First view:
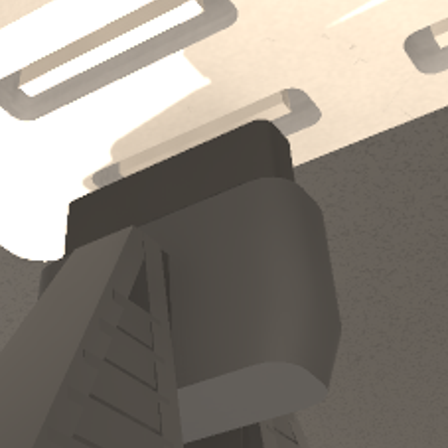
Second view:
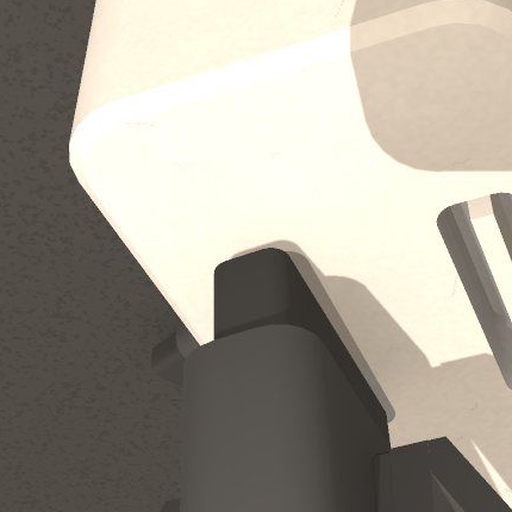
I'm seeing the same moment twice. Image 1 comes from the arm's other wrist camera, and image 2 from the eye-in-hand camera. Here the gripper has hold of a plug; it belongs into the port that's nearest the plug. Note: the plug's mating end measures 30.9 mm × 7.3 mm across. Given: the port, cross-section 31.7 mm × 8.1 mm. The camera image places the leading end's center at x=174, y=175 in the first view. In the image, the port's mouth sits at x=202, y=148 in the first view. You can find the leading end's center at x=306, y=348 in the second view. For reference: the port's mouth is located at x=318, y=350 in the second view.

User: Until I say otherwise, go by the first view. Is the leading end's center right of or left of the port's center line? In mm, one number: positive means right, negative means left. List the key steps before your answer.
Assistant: Leading end at x=174, y=175, port at x=202, y=148
Gap along the axis ≈ 2.6 mm
Pushed straight in, it lands at x=174, y=159
Its miss has a component of 29.1 px left
Scale that way ≈ 7.72 px/mm
Offset = 29.1 / 7.72 = 3.8 mm
So: -3.8

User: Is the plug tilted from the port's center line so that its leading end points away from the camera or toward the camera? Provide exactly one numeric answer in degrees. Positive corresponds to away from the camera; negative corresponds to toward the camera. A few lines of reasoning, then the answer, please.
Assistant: Leading end at x=174, y=175
20 mm back along its center line: x=176, y=318
If it were straight, that would be at x=181, y=321
The difference has a component of 2.9 px toward the camera
At about 4.4 px/mm, that's 2.9 / 4.4 = 0.7 mm
Its rear end leans asin(0.7 / 20) = 2° that way, so its leading end points away from the camera
So: 2

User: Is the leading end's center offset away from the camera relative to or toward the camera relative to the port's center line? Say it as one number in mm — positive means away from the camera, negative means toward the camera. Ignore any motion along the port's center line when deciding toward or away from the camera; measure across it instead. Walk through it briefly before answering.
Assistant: The first view: leading end at x=174, y=175, port at x=202, y=148
The second view: leading end at x=306, y=348, port at x=318, y=350
Let g be the gap along the axis, d the offset away from the first view's camera, and s the offset to the right in the first view
s ≈ -3.8 mm
In the first view it looks 3.2 mm out along the axis: 0.78 g + 0.62 d + 0.01 s = 3.2
In the second view it looks -1.1 mm across the axis (right is positive): -0.98 d - 0.2 s = -1.1
Solving: g = 2.6 mm, d = 1.9 mm
So: 1.9

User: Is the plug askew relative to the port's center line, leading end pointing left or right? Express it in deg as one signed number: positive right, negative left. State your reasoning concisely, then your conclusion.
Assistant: Leading end at x=174, y=175
20 mm back along its center line: x=176, y=318
If it were straight, that would be at x=181, y=321
The difference has a component of 3.9 px left
At about 8.99 px/mm, that's 3.9 / 8.99 = 0.4 mm
Its rear end leans asin(0.4 / 20) = 1° that way, so its leading end points right
So: 1
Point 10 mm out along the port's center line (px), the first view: x=207, y=214
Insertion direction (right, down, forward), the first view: [-0.03, -0.70, 0.72]
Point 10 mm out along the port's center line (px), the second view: x=321, y=434
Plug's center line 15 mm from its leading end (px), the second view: x=316, y=482
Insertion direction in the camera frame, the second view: [-0.03, -0.70, 0.72]
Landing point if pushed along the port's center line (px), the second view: x=306, y=327
